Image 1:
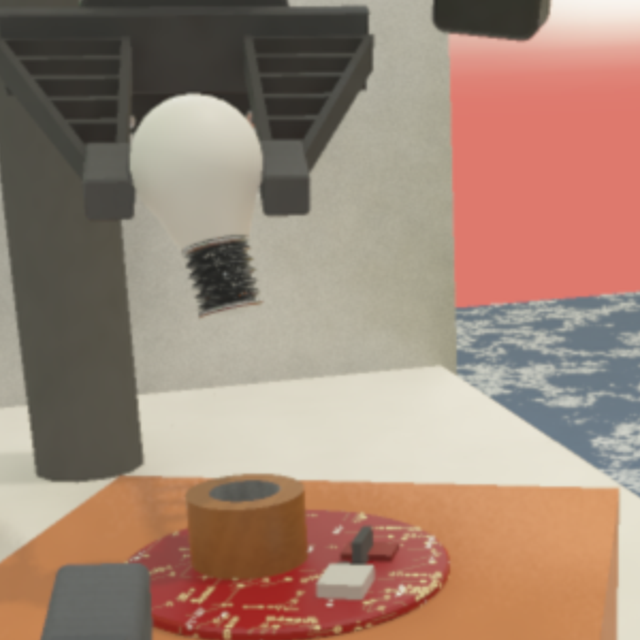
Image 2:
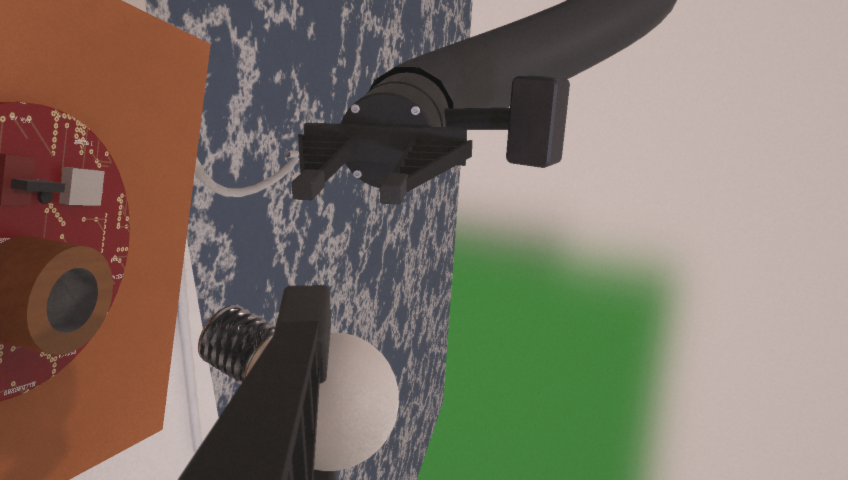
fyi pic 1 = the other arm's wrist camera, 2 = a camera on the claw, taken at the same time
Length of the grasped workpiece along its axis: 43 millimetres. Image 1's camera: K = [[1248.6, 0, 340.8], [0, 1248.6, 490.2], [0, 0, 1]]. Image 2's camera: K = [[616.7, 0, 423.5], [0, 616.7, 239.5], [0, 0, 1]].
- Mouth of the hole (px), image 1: x=244, y=490
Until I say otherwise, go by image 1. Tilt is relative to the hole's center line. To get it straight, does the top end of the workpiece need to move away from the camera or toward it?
Toward
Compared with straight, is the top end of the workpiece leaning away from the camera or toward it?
Away
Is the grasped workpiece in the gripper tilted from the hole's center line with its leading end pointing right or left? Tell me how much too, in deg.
Right, 9°
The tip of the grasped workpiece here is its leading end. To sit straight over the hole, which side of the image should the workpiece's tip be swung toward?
Left
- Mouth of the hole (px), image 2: x=73, y=300
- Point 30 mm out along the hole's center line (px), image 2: x=190, y=325
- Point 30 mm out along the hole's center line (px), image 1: x=233, y=349
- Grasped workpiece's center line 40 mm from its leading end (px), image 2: x=372, y=424
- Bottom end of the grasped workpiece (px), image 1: x=231, y=312
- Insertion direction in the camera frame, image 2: [-0.96, -0.16, 0.21]
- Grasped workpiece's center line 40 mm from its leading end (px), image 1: x=185, y=115
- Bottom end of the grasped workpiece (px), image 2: x=221, y=332
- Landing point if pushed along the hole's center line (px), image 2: x=73, y=300
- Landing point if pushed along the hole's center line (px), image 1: x=245, y=490
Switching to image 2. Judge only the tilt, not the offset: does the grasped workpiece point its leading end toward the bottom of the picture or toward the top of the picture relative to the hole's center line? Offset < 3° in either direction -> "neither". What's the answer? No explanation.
Up
